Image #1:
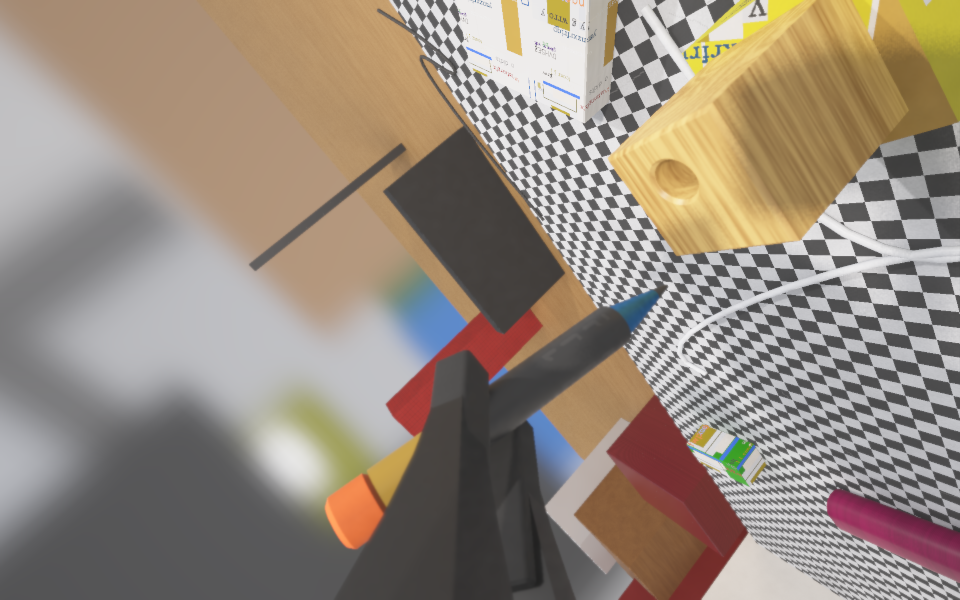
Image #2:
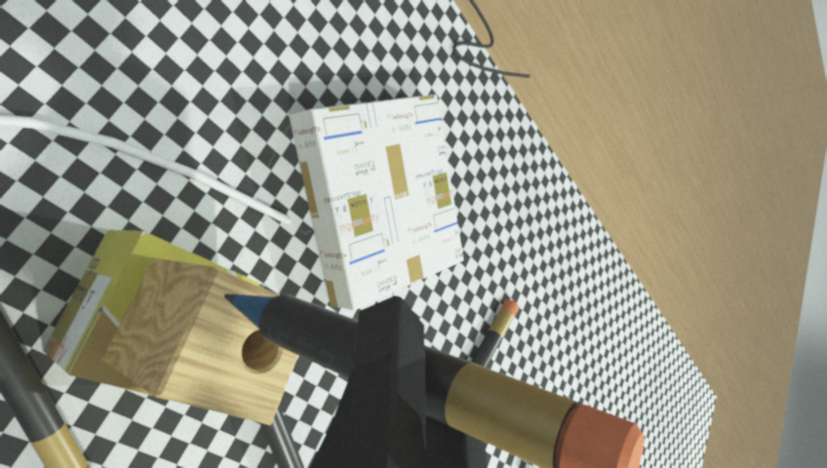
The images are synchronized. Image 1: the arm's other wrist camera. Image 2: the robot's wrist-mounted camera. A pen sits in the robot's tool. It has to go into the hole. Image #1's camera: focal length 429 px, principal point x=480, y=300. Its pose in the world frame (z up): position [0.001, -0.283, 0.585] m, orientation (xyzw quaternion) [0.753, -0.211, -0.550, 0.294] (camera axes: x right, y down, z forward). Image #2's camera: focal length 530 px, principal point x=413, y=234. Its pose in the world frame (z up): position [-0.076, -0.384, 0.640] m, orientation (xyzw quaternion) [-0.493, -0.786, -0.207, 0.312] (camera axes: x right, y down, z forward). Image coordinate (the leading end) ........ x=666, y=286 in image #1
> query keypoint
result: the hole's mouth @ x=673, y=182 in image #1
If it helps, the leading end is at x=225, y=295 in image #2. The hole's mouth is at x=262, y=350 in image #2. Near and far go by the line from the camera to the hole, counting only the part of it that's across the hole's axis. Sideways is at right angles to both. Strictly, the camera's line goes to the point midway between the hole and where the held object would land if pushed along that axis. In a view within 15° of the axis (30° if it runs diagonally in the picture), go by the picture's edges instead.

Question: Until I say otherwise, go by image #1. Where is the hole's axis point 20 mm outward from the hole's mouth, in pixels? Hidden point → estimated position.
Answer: x=615, y=241
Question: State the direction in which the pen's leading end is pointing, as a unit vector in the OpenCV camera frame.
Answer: [0.80, -0.49, 0.33]
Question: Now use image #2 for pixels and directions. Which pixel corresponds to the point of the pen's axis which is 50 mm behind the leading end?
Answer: x=405, y=370
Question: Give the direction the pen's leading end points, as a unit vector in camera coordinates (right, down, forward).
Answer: [-0.79, -0.18, 0.58]
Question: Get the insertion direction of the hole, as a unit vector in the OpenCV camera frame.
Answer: [-0.69, -0.02, 0.72]
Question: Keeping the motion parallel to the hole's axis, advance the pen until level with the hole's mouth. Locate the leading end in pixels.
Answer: x=205, y=291
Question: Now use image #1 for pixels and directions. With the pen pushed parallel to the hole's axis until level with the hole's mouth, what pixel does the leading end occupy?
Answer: x=693, y=256
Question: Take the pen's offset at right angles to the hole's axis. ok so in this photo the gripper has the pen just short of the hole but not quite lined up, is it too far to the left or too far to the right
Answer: too far to the right
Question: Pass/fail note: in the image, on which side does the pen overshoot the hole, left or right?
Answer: Right
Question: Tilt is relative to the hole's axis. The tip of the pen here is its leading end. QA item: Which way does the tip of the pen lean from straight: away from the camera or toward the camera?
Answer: The tip leans 9° away from the camera.
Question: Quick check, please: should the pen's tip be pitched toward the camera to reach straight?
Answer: Yes
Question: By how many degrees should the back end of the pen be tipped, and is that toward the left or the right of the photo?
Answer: 10°, toward the right.
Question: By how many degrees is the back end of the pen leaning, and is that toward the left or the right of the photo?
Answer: 10°, toward the left.
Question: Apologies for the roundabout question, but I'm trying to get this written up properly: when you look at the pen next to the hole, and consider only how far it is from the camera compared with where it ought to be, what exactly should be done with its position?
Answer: Move it closer to the camera
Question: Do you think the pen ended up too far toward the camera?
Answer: No
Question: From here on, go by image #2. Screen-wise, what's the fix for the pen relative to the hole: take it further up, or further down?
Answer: Take it further down on the screen.
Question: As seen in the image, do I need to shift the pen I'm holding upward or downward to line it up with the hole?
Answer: downward
